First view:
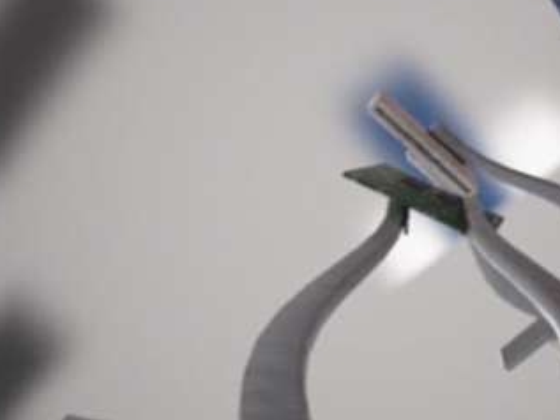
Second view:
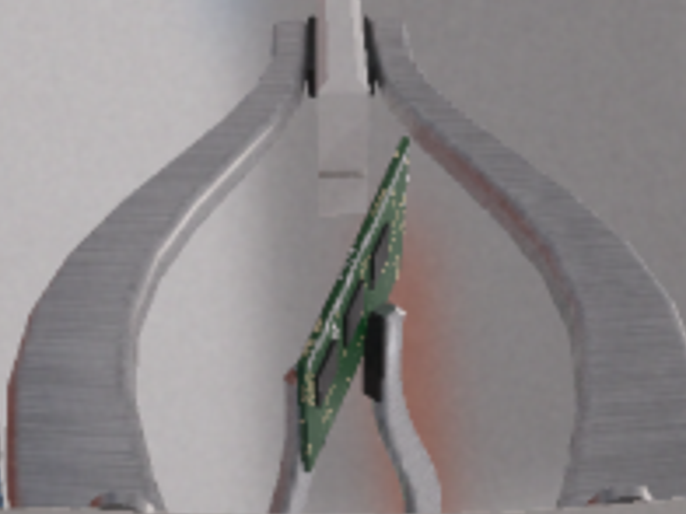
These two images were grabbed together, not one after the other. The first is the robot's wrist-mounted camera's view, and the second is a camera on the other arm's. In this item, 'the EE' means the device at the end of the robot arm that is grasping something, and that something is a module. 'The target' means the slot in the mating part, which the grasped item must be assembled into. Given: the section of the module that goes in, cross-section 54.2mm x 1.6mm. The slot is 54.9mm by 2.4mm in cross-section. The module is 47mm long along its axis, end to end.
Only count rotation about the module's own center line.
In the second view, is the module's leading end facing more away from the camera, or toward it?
toward
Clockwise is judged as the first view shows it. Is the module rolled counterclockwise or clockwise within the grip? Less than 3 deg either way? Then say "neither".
clockwise
